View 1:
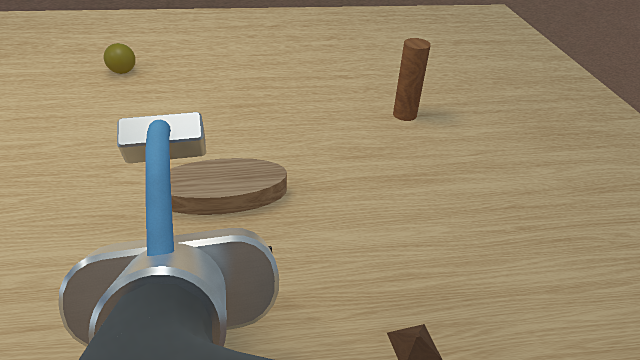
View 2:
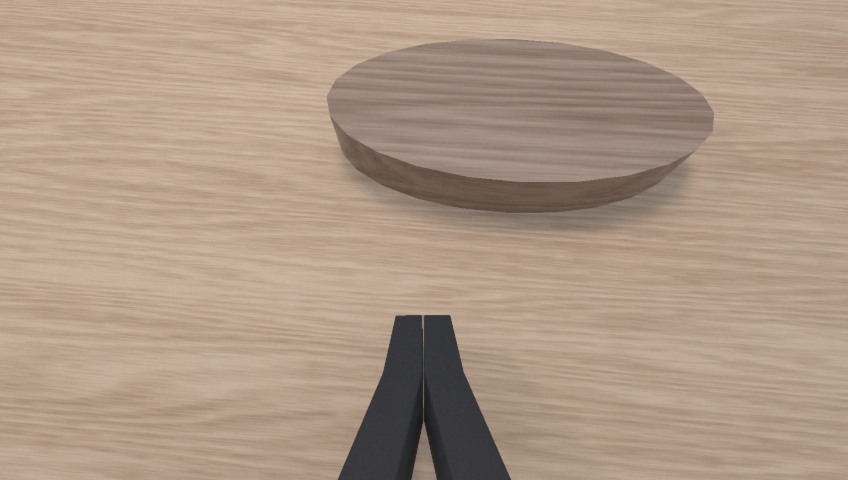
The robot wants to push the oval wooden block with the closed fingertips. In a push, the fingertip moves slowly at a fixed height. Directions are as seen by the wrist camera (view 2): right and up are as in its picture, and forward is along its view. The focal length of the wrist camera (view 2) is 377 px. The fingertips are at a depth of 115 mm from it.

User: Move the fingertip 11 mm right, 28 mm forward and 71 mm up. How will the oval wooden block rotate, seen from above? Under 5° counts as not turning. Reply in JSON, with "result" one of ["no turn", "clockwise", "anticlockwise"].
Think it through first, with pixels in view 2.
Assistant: The push goes from (423, 340) to (451, 134).
In view 2, it goes mostly up.
The center of mass is at (511, 125).
The push's line passes left of the center of mass.
Pushing up, left of the center of mass, turns it clockwise.
Answer: {"result": "clockwise"}

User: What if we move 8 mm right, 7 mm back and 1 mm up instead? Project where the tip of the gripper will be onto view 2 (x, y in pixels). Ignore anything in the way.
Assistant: (451, 345)

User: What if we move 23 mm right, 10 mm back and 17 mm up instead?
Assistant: (506, 288)
